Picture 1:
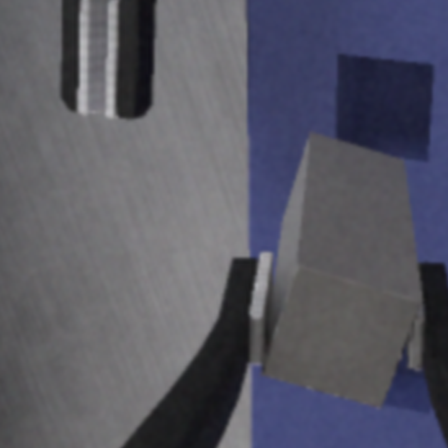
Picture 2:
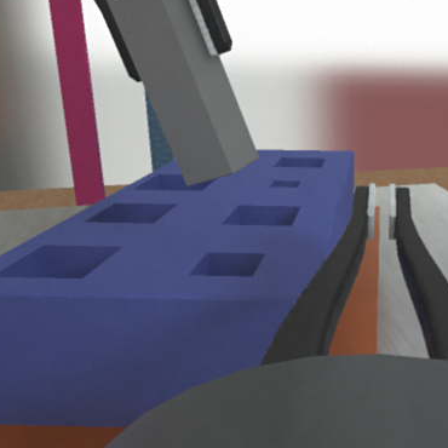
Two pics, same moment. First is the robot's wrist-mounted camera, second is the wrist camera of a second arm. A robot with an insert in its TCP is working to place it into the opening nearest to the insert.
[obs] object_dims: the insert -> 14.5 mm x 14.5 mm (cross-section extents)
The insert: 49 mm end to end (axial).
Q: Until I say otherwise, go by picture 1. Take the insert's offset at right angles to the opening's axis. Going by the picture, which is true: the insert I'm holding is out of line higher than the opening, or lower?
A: lower
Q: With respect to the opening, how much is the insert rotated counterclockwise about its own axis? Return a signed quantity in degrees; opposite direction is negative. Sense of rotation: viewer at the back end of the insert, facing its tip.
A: -16
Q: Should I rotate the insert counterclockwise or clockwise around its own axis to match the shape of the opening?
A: Counterclockwise
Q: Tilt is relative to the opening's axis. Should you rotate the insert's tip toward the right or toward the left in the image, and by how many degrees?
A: Toward the right, 19°
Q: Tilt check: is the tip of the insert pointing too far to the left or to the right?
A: left
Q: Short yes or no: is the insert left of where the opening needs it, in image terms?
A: No
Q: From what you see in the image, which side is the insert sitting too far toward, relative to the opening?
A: The right
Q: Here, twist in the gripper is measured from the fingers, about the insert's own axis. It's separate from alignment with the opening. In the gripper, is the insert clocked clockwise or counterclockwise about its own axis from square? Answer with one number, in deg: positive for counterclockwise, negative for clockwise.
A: -16
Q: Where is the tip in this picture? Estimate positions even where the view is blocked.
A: (342, 189)
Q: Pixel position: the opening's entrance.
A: (383, 108)
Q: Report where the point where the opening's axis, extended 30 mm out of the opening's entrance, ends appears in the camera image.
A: (320, 163)
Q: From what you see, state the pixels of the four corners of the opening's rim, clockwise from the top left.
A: (337, 53), (434, 64), (428, 162), (335, 149)
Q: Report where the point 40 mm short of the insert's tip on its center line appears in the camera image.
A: (340, 306)
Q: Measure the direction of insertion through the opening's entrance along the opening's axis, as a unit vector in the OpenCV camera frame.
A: [0.34, -0.40, 0.85]
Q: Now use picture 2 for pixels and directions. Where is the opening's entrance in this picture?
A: (228, 263)
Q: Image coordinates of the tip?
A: (224, 172)
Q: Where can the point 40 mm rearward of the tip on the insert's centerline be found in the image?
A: (162, 22)
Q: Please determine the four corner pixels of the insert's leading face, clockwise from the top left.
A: (187, 186), (216, 170), (259, 158), (232, 174)
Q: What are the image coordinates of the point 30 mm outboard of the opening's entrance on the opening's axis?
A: (222, 153)
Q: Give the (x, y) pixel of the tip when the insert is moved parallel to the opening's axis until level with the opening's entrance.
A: (229, 255)
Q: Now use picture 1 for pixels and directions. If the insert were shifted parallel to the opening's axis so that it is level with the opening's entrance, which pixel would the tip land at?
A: (389, 143)
